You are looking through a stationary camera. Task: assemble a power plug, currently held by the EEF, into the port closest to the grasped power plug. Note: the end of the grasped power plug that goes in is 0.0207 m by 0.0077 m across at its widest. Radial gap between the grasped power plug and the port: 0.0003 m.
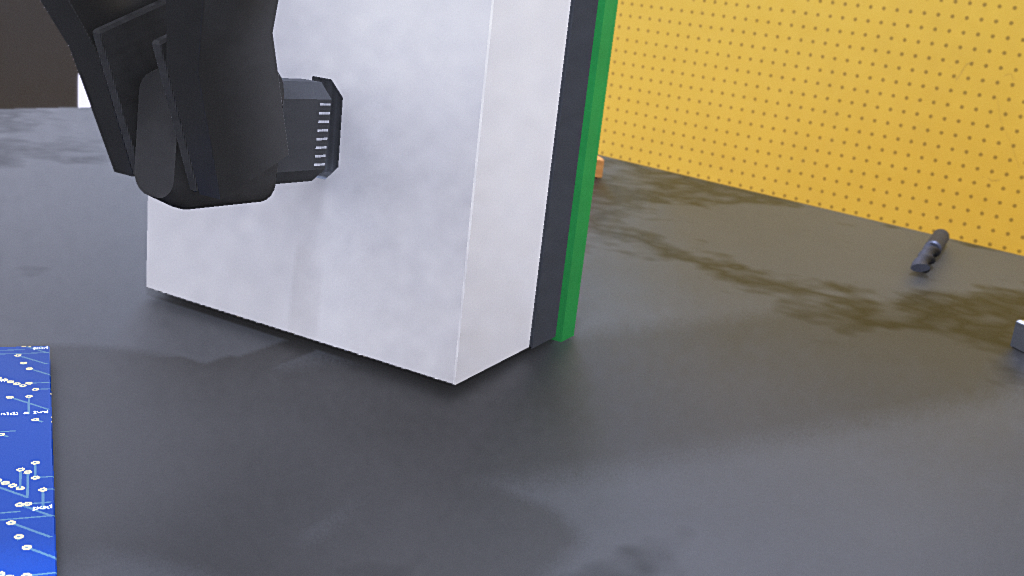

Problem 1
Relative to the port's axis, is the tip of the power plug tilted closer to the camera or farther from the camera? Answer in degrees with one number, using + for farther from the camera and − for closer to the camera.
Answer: 1

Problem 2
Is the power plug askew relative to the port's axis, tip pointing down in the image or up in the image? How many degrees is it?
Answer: 3 degrees down
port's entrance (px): [324, 129]
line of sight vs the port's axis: 39 degrees
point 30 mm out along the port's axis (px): [224, 140]
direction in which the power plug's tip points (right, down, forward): [0.48, -0.14, 0.87]
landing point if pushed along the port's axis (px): [325, 130]
